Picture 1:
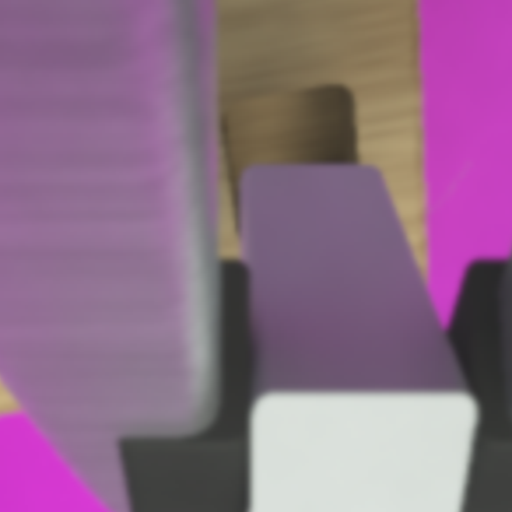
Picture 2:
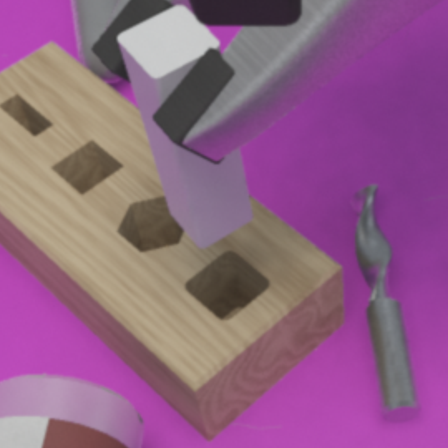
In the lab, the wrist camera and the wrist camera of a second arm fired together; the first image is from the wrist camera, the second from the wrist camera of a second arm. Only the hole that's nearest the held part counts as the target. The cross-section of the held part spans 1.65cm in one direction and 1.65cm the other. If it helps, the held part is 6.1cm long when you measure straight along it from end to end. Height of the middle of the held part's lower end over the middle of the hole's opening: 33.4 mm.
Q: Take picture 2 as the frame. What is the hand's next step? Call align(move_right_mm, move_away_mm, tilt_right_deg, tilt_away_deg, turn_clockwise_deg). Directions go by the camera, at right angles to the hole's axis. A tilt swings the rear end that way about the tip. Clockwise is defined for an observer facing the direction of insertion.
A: align(0.6, 0.7, 2, 1, -9)
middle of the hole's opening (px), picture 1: [293, 169]
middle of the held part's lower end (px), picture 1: [308, 242]
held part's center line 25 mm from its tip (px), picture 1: [323, 321]
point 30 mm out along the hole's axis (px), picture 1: [304, 226]
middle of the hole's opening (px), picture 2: [227, 284]
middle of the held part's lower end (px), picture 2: [211, 214]
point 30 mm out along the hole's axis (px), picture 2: [214, 219]
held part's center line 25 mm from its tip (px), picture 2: [195, 151]
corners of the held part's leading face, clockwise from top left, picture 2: [167, 210], [220, 179], [255, 218], [201, 250]
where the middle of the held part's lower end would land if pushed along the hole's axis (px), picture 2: [225, 287]
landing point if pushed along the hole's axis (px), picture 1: [295, 175]
